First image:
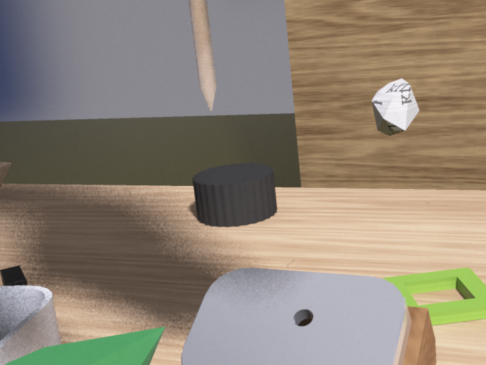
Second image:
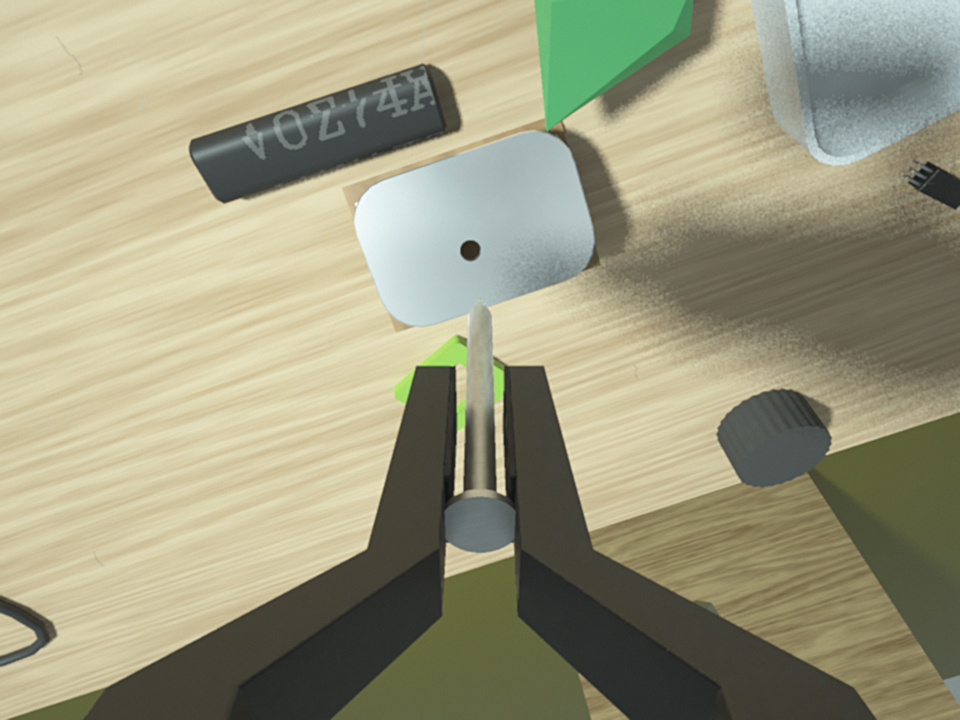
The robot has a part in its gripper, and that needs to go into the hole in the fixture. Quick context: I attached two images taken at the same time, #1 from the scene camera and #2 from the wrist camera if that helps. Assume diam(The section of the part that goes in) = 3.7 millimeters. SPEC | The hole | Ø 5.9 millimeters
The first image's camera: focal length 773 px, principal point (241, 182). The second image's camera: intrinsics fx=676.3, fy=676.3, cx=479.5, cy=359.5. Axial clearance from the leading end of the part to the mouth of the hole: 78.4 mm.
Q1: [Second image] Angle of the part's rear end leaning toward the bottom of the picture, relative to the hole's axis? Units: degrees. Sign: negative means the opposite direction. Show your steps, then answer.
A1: Leading end at (480, 300)
30 mm back along its center line: (480, 415)
If it were straight, that would be at (488, 346)
The difference has a component of 71.8 px toward the bottom of the picture
At about 7.94 px/mm, that's 71.8 / 7.94 = 9.0 mm
Its rear end leans asin(9.0 / 30) = 17° that way, so its leading end points toward the top of the picture
Answer: 17
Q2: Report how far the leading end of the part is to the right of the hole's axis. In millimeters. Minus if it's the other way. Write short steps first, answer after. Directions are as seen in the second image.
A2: Leading end at (480, 300), hole at (470, 250)
Gap along the axis ≈ 78.4 mm
Pushed straight in, it lands at (470, 247)
Its miss has a component of 0.1 px right
Scale that way ≈ 3.68 px/mm
Offset = 0.1 / 3.68 = 0.0 mm
Answer: 0.0
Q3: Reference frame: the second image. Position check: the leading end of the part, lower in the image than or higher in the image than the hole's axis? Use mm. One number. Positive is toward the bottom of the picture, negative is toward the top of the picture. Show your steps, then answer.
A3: Leading end at (480, 300), hole at (470, 250)
Gap along the axis ≈ 78.4 mm
Pushed straight in, it lands at (470, 247)
Its miss has a component of 3.5 px toward the top of the picture
Scale that way ≈ 3.7 px/mm
Offset = 3.5 / 3.7 = 0.9 mm
Answer: -0.9
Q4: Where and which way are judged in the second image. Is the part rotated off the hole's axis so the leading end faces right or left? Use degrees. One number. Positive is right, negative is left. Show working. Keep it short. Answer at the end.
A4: Leading end at (480, 300)
30 mm back along its center line: (480, 415)
If it were straight, that would be at (488, 346)
The difference has a component of 7.7 px left
At about 8.31 px/mm, that's 7.7 / 8.31 = 0.9 mm
Its rear end leans asin(0.9 / 30) = 2° that way, so its leading end points right
Answer: 2
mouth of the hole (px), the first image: (303, 317)
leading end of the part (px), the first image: (210, 110)
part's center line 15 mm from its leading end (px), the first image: (202, 44)
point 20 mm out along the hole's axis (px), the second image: (472, 259)
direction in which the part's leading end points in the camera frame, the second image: [0.00, -0.55, 0.84]
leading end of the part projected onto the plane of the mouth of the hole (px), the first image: (301, 320)
